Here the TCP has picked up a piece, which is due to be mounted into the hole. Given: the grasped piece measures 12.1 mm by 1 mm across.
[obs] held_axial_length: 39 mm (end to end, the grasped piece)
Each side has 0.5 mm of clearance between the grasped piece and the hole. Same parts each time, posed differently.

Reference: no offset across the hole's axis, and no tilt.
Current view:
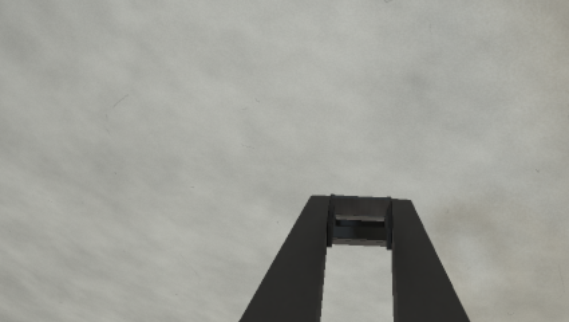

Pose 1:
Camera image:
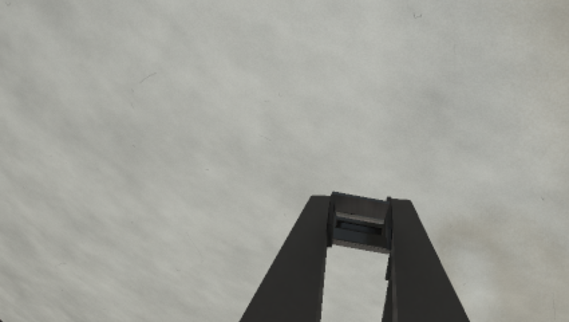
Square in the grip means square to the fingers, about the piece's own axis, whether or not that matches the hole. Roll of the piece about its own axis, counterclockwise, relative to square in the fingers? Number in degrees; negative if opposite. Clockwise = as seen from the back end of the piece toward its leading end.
-8
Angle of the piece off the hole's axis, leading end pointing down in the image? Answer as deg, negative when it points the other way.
0
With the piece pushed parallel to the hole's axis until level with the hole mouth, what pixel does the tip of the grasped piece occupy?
[359, 226]
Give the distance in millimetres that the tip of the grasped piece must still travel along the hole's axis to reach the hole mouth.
Can't tell exactly when looking along the axis: about 14 to 37 mm. A look from the side would settle it.

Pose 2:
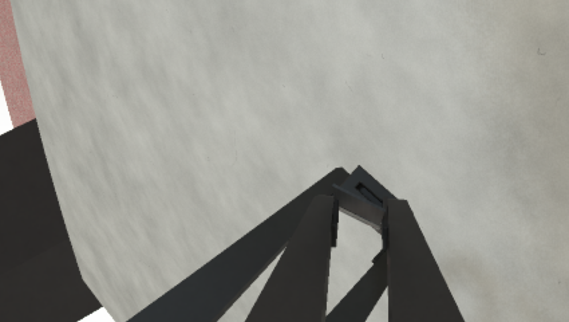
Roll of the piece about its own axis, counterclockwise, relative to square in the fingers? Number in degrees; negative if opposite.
-24
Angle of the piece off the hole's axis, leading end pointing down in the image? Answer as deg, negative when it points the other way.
+1
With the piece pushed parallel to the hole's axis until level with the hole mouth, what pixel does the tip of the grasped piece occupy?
[358, 223]
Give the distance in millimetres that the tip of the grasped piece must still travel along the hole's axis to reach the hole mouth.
Can't tell exactly when looking along the axis: about 8 to 30 mm. A look from the side would settle it.

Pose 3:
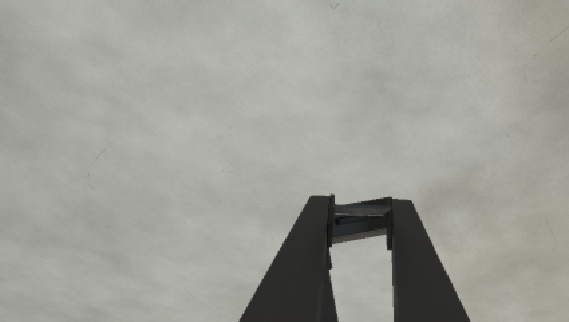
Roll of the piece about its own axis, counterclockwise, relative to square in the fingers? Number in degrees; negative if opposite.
+1
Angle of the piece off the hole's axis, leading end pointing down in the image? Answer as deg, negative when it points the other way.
-4
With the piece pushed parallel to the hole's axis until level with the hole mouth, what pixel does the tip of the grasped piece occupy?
[358, 223]
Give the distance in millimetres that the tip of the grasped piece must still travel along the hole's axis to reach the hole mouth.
Can't tell exactly when looking along the axis: about 19 to 43 mm. A look from the side would settle it.

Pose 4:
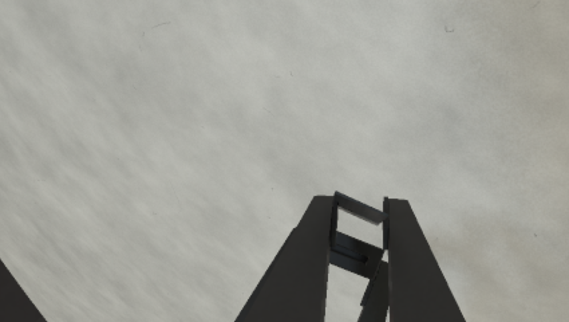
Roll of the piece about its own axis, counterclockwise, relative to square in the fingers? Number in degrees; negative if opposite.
-22
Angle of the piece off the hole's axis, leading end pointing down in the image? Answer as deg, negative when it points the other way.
0
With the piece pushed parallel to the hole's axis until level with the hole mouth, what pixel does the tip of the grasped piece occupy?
[355, 216]
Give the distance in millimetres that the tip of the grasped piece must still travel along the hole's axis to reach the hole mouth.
Can't tell exactly when looking along the axis: about 4 to 26 mm. A look from the side would settle it.

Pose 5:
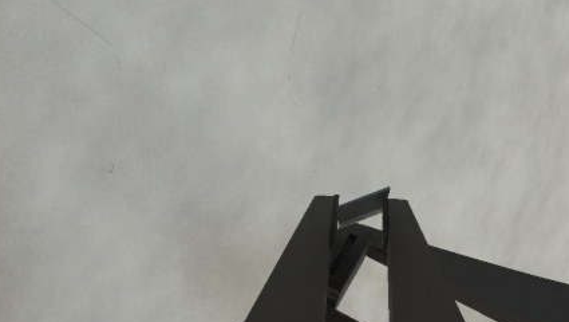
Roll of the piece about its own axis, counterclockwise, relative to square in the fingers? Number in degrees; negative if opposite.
+24
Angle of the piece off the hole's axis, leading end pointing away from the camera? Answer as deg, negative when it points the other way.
+19
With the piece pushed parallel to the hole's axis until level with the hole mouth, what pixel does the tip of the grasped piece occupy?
[358, 227]
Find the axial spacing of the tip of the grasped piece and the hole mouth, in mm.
6.0 mm

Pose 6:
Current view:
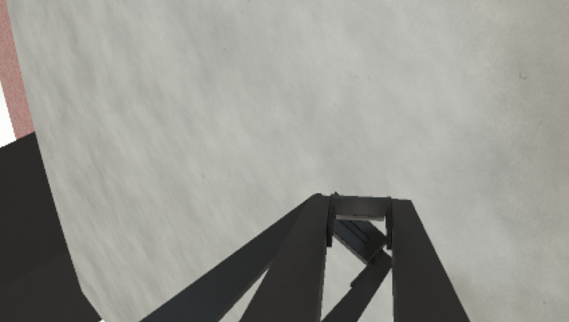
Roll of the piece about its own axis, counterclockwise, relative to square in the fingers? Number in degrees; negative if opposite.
0
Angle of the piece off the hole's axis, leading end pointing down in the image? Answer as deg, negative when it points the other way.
0
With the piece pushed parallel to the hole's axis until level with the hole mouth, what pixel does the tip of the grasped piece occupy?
[359, 225]
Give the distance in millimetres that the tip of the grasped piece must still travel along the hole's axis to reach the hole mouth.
Can't tell exactly when looking along the axis: about 13 to 36 mm. A look from the side would settle it.

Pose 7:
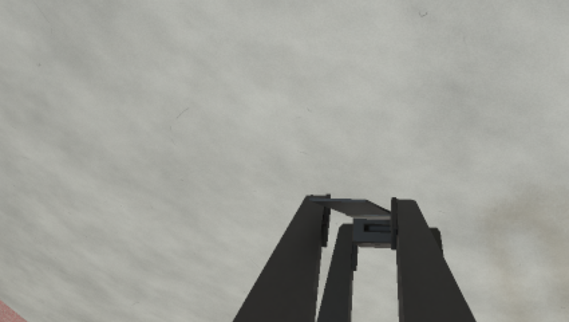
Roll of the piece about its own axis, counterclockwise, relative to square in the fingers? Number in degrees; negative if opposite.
0
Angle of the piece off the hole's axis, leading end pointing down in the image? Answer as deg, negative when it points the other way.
-1
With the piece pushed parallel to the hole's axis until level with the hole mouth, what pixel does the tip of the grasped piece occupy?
[386, 227]
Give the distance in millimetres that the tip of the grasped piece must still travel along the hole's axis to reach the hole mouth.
Can't tell exactly when looking along the axis: about 23 to 47 mm. A look from the side would settle it.
